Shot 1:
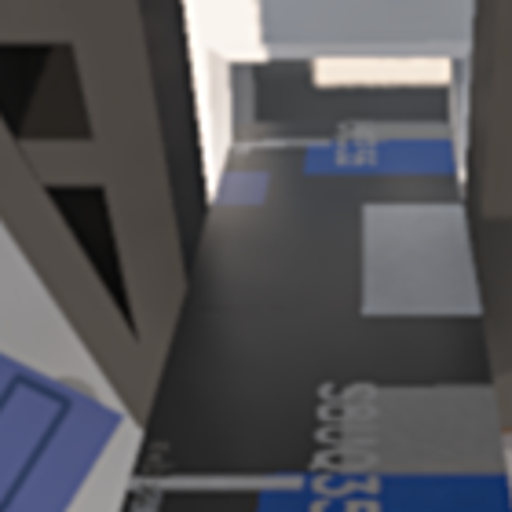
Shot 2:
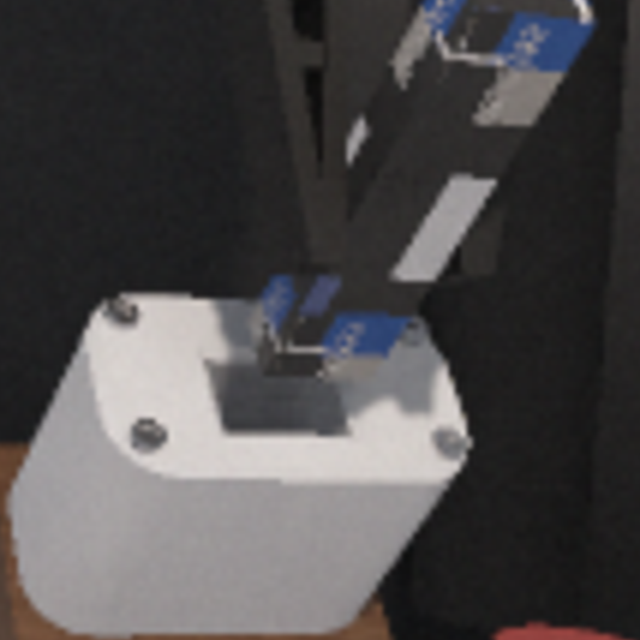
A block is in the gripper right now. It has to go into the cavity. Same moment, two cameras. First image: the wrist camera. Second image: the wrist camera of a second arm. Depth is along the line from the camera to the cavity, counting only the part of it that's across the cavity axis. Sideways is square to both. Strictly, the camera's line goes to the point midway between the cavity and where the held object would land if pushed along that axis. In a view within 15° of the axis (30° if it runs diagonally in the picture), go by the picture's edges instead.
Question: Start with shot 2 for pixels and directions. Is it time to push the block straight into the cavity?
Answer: Yes. It's lined up and straight, so push it straight in.
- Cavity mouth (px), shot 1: (346, 135)
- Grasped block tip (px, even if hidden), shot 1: (342, 177)
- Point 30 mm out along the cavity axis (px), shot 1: (339, 246)
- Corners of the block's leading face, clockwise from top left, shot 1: (244, 129), (439, 127), (439, 223), (248, 225)
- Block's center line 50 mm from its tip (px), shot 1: (328, 441)
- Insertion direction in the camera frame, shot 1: [0.01, -0.37, 0.93]
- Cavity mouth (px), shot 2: (282, 391)
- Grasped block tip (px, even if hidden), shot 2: (307, 354)
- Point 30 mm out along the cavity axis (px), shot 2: (360, 259)
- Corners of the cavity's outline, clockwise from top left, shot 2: (209, 353), (334, 358), (355, 429), (227, 425)
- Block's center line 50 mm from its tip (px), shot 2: (449, 113)
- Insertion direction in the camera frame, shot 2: [-0.33, 0.71, 0.61]
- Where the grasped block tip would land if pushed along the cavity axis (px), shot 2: (283, 395)
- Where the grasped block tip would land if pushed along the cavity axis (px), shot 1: (345, 144)
